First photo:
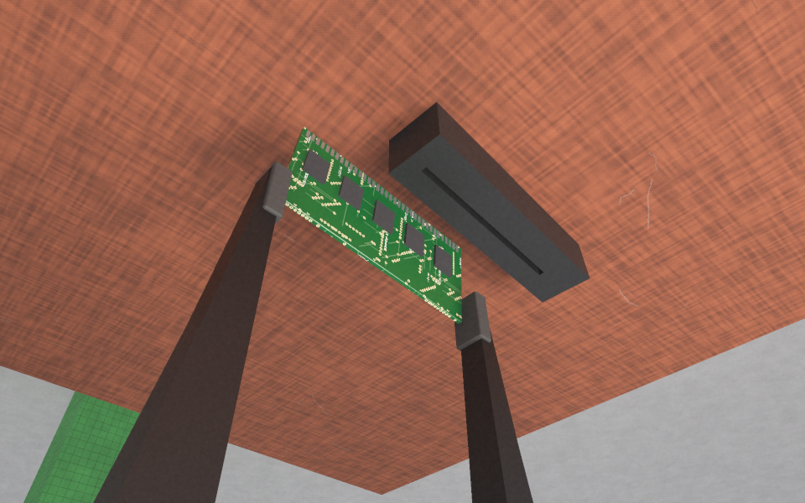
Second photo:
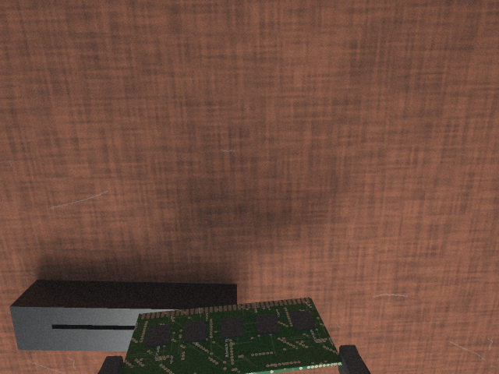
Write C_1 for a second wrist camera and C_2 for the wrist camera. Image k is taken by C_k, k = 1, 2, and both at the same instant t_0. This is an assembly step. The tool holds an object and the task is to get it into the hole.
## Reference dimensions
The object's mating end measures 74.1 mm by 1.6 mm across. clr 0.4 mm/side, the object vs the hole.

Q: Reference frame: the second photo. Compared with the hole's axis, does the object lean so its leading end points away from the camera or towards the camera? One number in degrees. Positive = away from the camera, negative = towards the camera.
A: 2

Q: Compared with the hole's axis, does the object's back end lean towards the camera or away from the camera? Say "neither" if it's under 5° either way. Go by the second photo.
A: neither

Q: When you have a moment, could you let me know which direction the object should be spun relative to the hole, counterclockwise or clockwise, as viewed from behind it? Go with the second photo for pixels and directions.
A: Clockwise

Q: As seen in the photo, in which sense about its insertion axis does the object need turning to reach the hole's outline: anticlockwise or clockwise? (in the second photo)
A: clockwise

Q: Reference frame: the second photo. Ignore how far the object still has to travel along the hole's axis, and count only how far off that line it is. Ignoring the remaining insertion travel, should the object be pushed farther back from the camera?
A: Yes.

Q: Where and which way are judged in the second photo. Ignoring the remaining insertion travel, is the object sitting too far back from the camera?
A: No.

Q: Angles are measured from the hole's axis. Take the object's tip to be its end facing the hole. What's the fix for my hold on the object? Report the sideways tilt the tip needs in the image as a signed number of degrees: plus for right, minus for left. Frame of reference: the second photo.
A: 4°

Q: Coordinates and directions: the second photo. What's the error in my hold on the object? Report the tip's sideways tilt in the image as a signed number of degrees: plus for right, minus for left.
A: -4°
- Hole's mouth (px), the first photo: (488, 226)
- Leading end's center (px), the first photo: (387, 193)
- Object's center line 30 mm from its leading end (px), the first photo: (379, 251)
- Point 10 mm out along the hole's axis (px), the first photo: (491, 244)
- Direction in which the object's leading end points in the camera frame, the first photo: [0.08, -0.69, 0.72]
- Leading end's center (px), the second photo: (227, 306)
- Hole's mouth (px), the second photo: (137, 327)
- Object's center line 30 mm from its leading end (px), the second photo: (232, 360)
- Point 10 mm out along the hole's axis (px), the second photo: (130, 344)
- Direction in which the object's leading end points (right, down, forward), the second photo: [-0.12, -0.28, 0.95]
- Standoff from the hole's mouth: 3 mm
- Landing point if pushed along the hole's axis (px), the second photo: (227, 301)
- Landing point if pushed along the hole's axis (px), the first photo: (387, 187)
